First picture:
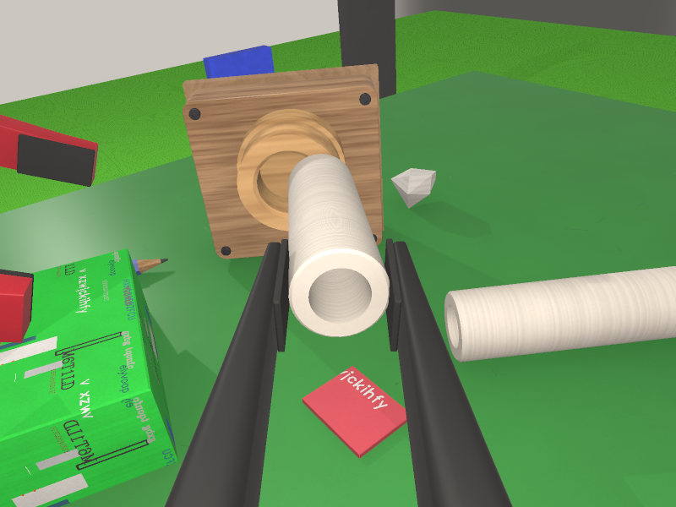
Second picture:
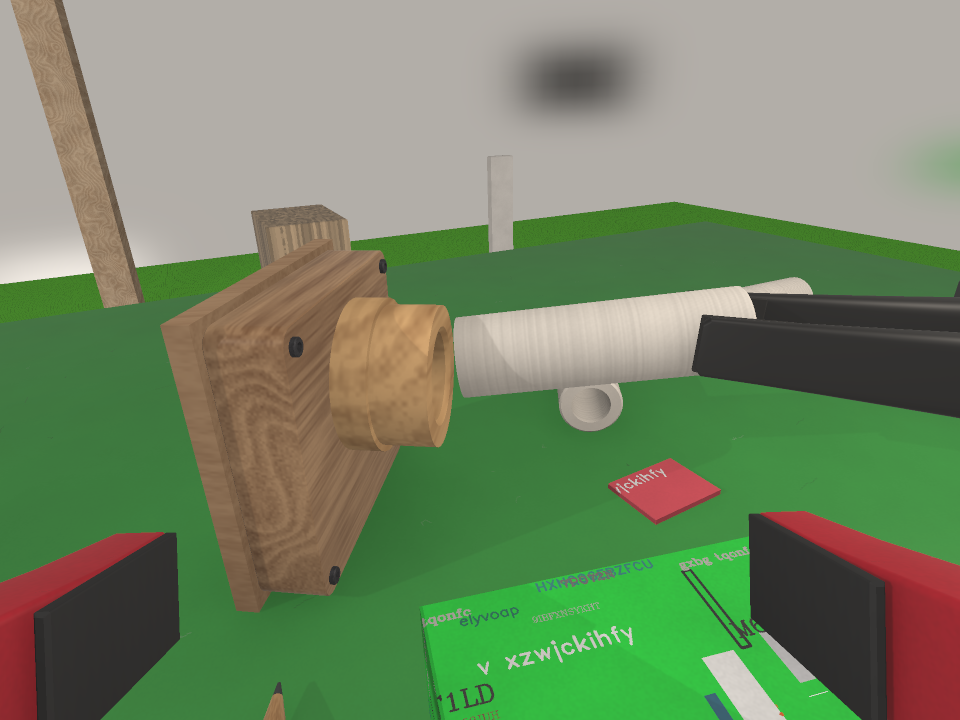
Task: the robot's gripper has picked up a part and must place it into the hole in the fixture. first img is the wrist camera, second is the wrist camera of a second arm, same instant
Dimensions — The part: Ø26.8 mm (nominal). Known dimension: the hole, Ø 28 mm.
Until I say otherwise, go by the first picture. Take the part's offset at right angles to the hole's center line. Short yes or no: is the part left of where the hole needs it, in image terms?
No
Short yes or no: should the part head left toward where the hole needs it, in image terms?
Yes
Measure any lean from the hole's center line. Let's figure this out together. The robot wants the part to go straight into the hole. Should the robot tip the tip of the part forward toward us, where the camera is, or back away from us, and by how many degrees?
Forward toward us, 7 degrees.
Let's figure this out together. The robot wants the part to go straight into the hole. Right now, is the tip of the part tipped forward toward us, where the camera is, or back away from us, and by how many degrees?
Back away from us, 7 degrees.
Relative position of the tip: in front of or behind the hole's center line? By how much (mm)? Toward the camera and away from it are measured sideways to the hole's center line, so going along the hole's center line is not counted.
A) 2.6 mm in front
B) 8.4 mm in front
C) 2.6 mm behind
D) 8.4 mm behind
A
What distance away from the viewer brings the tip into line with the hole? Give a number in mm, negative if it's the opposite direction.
2.6
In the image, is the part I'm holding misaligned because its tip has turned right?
No
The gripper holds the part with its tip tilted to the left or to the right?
The tip is tilted to the left.
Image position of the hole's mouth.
(290, 185)
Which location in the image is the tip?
(320, 185)
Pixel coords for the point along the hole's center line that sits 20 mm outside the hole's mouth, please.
(287, 207)
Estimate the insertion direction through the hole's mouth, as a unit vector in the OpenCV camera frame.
[-0.03, -0.54, 0.84]
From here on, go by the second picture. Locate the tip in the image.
(461, 357)
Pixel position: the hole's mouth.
(441, 375)
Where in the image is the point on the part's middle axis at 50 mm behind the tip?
(613, 341)
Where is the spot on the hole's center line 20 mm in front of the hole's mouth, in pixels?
(505, 377)
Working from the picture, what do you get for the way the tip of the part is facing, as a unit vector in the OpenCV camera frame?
[-0.99, 0.10, 0.11]
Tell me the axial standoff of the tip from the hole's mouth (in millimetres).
4.1 mm
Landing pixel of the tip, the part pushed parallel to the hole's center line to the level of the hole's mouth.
(448, 357)
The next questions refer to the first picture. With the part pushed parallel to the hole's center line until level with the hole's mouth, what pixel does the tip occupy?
(320, 181)
